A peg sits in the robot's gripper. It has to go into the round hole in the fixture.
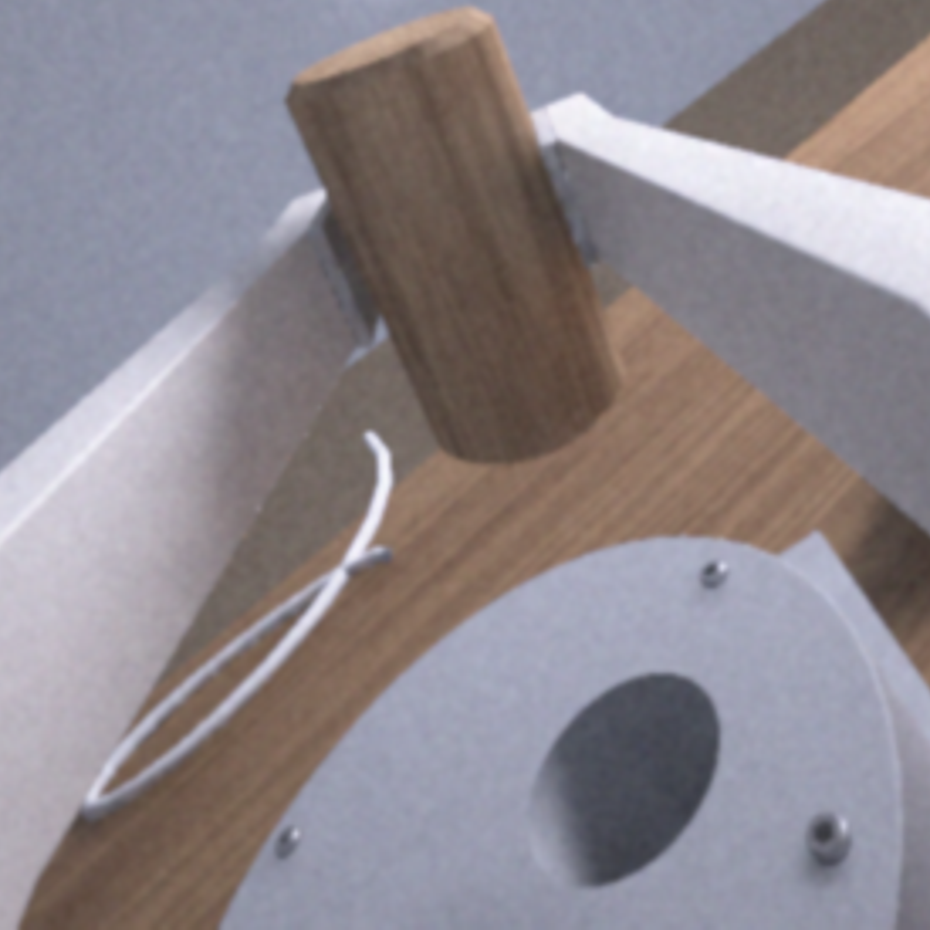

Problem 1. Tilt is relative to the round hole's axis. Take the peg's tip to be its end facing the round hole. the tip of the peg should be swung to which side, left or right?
right

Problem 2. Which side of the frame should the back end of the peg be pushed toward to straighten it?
Left

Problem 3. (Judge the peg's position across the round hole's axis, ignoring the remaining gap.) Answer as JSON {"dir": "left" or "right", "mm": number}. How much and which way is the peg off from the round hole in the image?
{"dir": "right", "mm": 18.1}

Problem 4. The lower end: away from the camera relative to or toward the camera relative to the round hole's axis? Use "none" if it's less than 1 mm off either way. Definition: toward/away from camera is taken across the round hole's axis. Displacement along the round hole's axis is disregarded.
away

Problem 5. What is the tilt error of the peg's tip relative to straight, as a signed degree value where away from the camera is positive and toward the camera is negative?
+13°

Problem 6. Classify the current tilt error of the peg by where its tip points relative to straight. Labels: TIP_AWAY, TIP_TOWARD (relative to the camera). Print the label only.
TIP_AWAY

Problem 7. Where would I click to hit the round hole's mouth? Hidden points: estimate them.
(621, 769)

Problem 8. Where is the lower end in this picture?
(532, 405)

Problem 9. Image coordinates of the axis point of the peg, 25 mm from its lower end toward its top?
(470, 255)

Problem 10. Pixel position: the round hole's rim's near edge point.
(665, 851)

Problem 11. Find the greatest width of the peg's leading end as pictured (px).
175

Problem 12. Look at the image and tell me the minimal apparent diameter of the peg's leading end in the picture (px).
94

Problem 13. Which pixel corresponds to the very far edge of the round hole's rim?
(586, 705)

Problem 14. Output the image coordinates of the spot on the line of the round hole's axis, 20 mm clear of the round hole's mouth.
(538, 648)

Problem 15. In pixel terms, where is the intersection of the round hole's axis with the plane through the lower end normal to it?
(440, 507)

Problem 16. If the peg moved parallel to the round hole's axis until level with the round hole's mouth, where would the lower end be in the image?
(694, 643)

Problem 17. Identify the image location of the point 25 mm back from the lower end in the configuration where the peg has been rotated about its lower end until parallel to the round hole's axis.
(436, 264)
